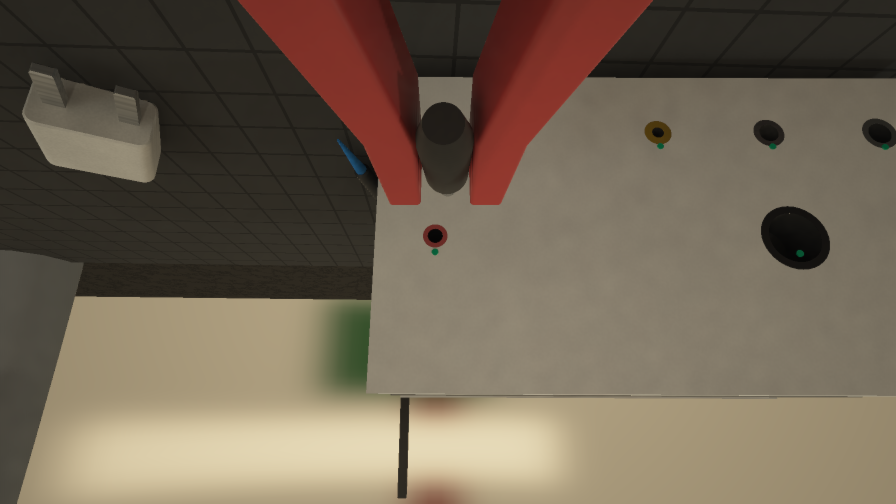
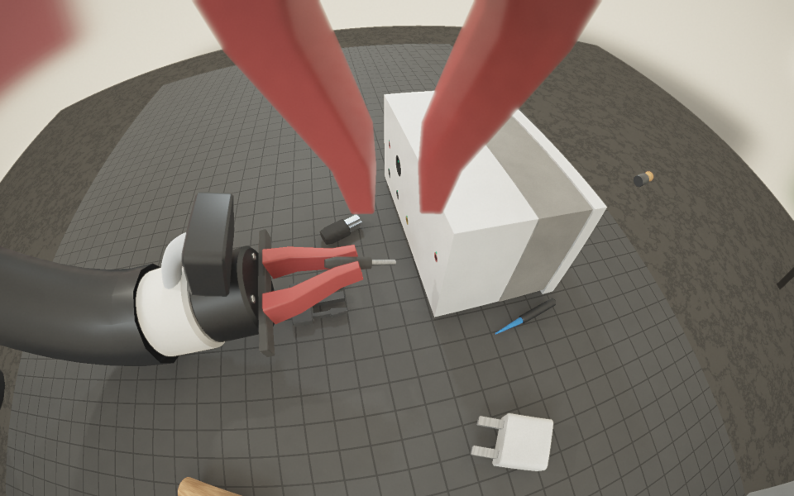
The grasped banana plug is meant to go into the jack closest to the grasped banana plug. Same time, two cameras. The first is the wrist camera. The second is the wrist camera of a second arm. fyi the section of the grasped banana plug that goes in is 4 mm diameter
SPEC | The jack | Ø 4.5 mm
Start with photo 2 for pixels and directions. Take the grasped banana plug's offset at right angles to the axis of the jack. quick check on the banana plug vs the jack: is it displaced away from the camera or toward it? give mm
away from the camera, 3.5 mm
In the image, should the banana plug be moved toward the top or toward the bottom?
Bottom
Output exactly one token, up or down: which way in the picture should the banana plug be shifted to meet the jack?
down
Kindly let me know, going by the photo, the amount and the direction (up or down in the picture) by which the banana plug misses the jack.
Up, 1.9 mm
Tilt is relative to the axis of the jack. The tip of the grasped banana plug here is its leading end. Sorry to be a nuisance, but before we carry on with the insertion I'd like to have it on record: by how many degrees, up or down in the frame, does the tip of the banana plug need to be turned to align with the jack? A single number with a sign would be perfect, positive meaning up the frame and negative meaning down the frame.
+8.7°
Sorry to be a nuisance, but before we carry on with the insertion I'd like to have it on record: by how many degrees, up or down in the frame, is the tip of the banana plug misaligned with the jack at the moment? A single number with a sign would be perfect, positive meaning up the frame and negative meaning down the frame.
-8.7°
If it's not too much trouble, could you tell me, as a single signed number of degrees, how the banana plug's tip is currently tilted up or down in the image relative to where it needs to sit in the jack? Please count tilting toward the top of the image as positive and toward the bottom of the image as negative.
-8.7°
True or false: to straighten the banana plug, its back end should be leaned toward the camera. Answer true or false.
false
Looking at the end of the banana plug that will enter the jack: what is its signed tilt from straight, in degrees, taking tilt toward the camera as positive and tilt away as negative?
-14.0°
